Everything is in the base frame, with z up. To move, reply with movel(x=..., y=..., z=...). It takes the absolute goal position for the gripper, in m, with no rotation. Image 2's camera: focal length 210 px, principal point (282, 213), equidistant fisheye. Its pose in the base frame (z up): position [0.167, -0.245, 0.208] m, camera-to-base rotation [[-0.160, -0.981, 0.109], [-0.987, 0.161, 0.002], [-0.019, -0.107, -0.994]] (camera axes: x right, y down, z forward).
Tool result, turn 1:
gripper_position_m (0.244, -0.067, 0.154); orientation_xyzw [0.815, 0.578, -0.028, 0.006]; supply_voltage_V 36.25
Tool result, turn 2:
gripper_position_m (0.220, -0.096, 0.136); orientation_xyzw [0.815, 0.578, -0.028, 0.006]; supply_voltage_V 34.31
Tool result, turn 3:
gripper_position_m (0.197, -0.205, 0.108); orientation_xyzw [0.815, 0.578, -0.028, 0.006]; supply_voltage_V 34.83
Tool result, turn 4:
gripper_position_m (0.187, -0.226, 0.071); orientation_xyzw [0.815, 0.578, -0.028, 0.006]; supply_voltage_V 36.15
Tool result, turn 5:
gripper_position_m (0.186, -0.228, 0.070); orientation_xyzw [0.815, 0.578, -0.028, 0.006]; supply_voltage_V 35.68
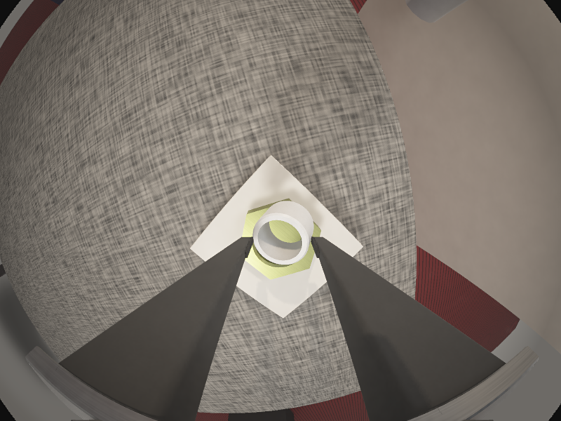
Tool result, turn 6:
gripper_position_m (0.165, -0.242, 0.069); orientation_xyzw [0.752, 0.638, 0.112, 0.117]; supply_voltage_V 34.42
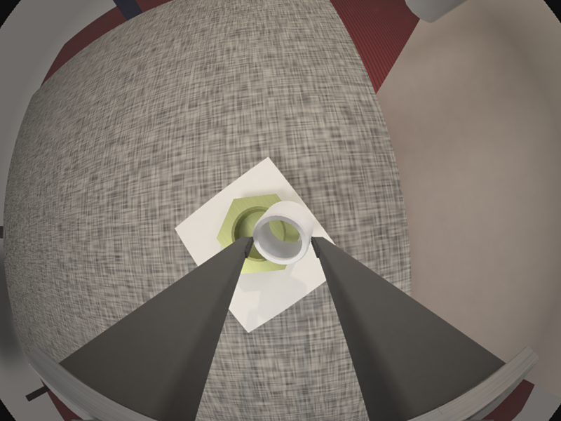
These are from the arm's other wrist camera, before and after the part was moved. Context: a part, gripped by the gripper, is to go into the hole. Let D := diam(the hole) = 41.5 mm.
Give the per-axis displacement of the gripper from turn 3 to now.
(-0.032, -0.037, -0.039)
